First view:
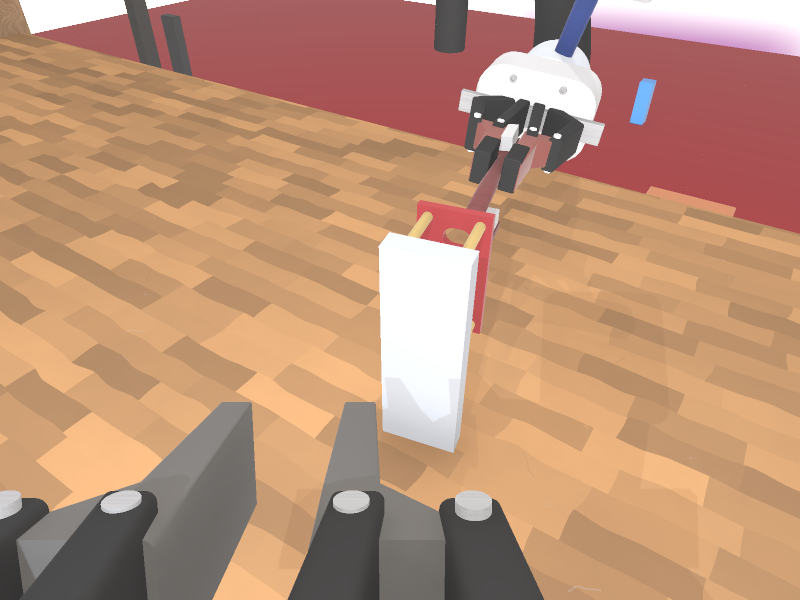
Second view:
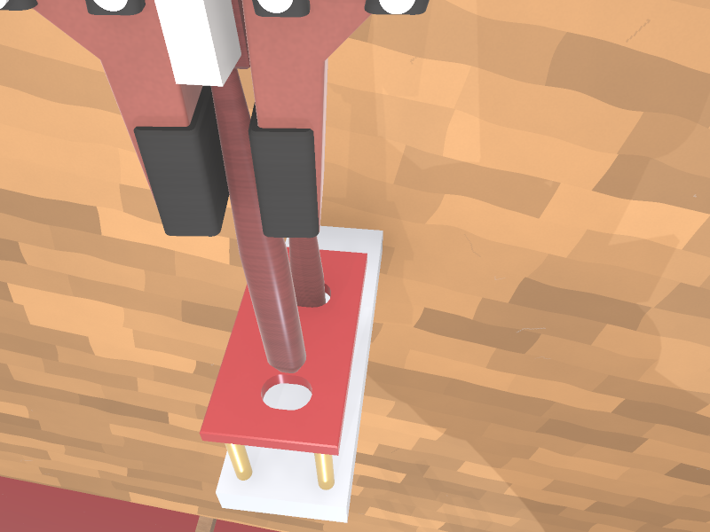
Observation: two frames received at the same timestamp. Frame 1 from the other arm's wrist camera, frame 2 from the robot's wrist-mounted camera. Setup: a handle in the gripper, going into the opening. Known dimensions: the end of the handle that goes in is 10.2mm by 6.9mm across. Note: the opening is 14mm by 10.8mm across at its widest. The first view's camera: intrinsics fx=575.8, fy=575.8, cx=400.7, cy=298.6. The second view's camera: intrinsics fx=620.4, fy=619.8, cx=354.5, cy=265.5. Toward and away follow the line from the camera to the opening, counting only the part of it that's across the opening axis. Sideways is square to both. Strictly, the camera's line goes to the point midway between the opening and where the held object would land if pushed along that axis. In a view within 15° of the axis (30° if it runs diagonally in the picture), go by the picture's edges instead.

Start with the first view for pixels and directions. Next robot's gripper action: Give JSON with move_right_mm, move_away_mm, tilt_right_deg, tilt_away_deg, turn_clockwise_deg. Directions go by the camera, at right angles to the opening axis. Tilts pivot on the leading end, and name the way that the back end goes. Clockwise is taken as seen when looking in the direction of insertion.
{"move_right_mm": -1.7, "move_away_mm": -0.3, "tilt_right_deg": 2, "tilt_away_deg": -1, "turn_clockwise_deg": -3}
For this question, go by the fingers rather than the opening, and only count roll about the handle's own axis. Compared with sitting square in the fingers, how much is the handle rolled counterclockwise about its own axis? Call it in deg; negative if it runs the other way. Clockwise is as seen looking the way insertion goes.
-9
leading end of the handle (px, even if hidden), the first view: (468, 224)
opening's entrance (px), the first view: (459, 234)
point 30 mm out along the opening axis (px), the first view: (476, 205)
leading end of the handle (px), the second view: (288, 366)
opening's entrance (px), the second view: (286, 391)
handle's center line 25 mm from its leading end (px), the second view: (275, 305)
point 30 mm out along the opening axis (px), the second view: (274, 325)
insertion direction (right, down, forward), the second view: [0.01, 0.68, 0.74]
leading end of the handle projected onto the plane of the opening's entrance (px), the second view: (292, 389)
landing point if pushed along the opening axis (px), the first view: (462, 236)
